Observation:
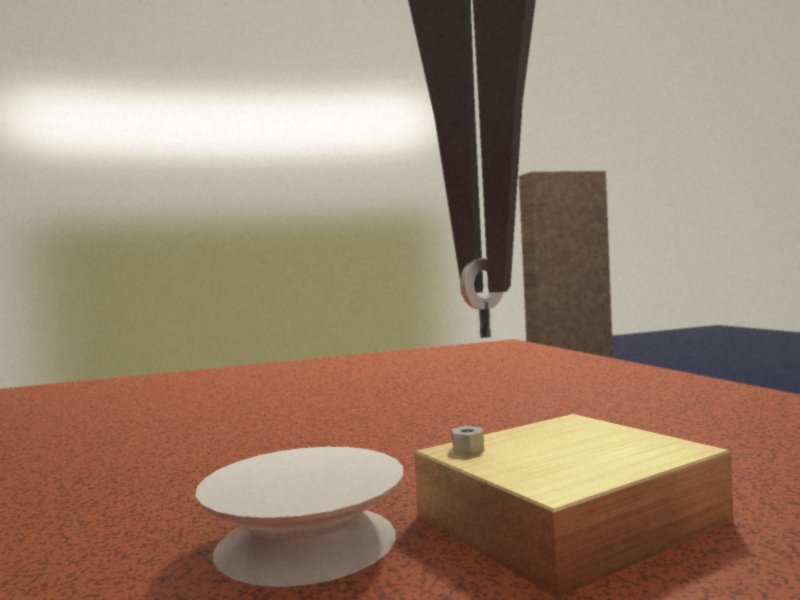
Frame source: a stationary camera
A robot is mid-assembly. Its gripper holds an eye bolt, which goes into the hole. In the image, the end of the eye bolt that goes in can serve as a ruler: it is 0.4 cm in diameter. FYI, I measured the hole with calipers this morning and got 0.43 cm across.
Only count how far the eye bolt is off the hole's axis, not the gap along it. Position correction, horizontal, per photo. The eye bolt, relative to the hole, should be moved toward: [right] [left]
Left
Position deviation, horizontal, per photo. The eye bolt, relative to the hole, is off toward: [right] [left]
Right
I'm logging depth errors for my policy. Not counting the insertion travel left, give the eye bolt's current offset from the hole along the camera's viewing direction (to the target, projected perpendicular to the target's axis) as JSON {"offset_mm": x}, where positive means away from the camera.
{"offset_mm": 4.2}
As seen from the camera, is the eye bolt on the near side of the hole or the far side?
far
